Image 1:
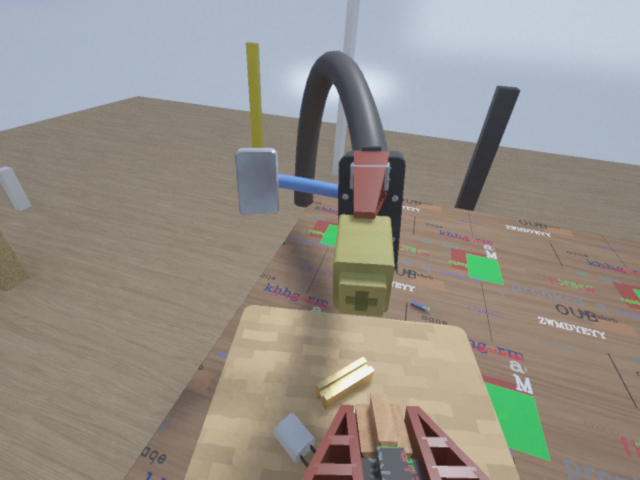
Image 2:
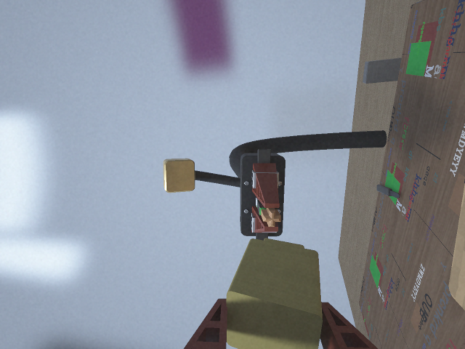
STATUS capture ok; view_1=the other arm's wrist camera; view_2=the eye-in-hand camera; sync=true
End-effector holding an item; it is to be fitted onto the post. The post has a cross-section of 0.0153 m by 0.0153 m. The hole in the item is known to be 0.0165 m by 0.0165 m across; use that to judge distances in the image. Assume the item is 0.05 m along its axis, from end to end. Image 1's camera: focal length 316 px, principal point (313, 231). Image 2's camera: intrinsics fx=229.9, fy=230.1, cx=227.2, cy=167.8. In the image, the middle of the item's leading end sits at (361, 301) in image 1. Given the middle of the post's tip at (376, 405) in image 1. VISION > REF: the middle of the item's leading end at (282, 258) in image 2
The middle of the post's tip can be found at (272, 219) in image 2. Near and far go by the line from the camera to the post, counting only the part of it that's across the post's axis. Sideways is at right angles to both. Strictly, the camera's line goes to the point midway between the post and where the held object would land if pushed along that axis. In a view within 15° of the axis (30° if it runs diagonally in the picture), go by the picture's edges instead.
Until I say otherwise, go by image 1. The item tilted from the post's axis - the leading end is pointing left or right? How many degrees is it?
Left, 11 deg
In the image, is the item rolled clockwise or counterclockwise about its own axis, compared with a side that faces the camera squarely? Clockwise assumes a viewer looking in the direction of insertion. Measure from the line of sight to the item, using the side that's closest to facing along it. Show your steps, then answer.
Across its leading end, its midline runs from (338, 299) to (384, 303)
Square to the camera, that would run from (338, 300) to (384, 302)
So it's rolled about 2° counterclockwise
Final answer: Counterclockwise
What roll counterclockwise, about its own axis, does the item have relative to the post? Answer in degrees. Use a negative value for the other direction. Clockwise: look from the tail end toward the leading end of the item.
-1
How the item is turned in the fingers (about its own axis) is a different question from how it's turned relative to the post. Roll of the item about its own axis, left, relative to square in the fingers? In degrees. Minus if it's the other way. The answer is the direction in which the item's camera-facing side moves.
-1
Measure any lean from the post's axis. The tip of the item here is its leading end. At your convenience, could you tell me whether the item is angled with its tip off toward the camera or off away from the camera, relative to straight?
Away
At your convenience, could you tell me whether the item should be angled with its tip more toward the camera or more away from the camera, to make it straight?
Toward
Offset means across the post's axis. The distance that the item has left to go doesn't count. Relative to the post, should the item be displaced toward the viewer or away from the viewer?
Away from the viewer
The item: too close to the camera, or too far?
Too close
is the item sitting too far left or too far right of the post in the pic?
too far right
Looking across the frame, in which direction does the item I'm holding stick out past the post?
To the right.
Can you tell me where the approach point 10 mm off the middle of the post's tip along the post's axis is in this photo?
(371, 382)
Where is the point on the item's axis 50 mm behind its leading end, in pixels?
(363, 240)
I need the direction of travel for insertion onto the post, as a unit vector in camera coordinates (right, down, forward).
[-0.02, 0.36, -0.93]
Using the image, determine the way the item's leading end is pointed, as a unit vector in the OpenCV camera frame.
[-0.14, 0.62, -0.77]
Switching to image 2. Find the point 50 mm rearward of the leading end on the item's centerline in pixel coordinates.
(269, 331)
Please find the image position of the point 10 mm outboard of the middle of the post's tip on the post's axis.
(274, 224)
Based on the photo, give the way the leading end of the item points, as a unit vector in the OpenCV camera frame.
[0.32, -0.26, 0.91]
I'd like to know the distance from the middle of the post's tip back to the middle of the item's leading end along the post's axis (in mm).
59.5 mm
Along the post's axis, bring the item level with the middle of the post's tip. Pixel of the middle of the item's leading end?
(268, 221)
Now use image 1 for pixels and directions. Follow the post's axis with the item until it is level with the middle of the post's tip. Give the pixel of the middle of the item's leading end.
(382, 397)
